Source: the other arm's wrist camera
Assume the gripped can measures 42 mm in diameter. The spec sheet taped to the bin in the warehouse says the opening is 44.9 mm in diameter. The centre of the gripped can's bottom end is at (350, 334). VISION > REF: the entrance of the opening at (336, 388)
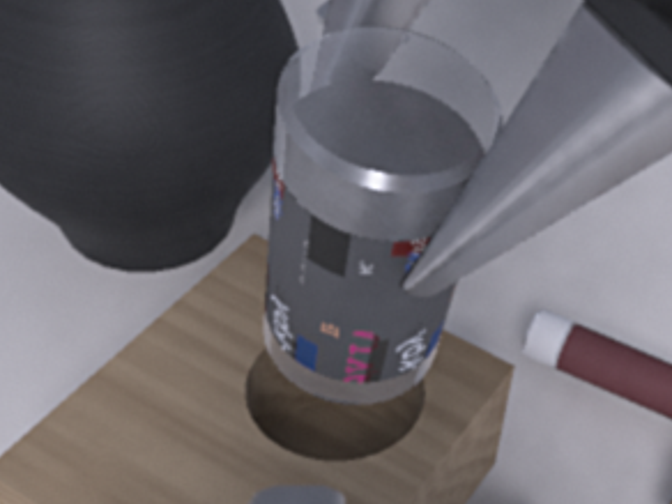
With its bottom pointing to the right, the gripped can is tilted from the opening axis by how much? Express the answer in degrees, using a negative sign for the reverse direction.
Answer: -5
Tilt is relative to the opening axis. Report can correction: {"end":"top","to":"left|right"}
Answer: {"end":"top","to":"left"}
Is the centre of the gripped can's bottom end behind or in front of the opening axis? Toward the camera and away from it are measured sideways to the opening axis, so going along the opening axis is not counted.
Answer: Behind
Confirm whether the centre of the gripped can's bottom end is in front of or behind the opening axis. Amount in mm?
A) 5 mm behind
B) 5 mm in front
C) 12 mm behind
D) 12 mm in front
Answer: A
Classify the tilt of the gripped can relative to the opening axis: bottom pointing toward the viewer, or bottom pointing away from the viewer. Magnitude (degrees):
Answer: 8° away
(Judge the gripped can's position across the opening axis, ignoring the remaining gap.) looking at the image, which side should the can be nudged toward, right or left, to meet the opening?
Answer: left
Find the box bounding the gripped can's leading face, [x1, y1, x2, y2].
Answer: [271, 272, 427, 401]
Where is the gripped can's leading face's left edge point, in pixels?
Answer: (271, 328)
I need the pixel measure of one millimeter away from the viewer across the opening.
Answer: 3.1
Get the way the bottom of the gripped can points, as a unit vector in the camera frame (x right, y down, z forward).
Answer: [-0.20, 0.50, 0.84]
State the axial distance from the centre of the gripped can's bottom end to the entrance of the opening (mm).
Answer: 15
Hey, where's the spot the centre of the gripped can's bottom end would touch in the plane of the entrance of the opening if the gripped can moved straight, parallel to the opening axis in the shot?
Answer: (349, 373)
